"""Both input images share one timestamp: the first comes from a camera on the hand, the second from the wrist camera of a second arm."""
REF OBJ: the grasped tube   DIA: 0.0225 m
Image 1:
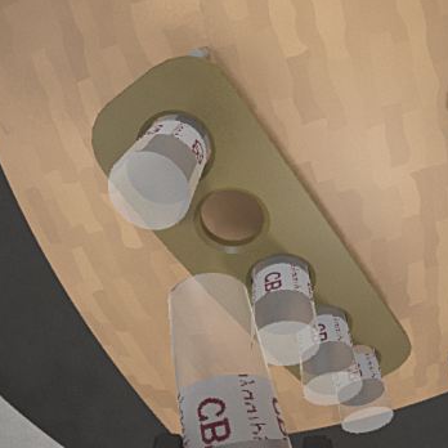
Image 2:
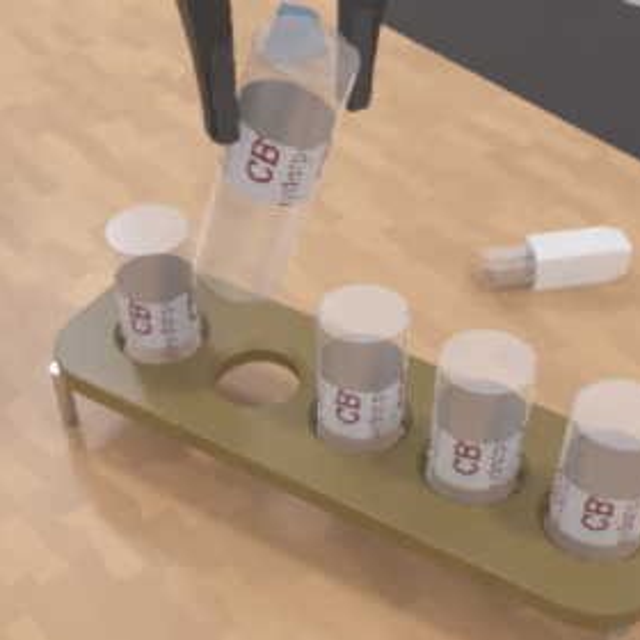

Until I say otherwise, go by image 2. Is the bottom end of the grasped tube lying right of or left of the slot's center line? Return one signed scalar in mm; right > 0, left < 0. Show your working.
Tip at [238, 272], slot at [256, 372]
Gap along the axis ≈ 37.6 mm
Pushed straight in, it lands at [246, 385]
Its miss has a component of 11.6 px left
Scale that way ≈ 3.63 px/mm
Offset = 11.6 / 3.63 = 3.2 mm
Answer: -3.2

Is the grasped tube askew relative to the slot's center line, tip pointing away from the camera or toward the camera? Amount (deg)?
Away, 7°

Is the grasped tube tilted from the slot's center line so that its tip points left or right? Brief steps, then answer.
Tip at [238, 272]
50 mm back along its center line: [290, 101]
If it were straight, that would be at [225, 81]
The difference has a component of 64.0 px right
At about 4.66 px/mm, that's 64.0 / 4.66 = 13.7 mm
Its back end leans asin(13.7 / 50) = 16° that way, so its tip points left
Answer: Left

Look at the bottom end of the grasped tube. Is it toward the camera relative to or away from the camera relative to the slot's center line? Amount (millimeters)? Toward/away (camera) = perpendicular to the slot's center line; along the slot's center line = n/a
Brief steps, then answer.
Image 2: tip at [238, 272], slot at [256, 372]
Image 1: tip at [207, 296], slot at [231, 222]
Let g be the gap along the axis, d the offset away from image 2's camera, and s the offset to the right in image 2
s ≈ -3.2 mm
In image 2 it looks 24.9 mm out along the axis: 0.75 g + 0.66 d = 24.9
In image 1 it looks 22.4 mm out along the axis: 0.49 g - 0.86 d + 0.15 s = 22.4
Solving: g = 37.7 mm, d = -5.1 mm
Answer: Toward, 5.1 mm
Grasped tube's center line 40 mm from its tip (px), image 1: [232, 427]
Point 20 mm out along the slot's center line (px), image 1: [227, 252]
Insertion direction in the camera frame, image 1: [0.00, -0.29, 0.96]
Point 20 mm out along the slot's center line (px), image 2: [253, 315]
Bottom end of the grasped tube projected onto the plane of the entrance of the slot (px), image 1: [219, 230]
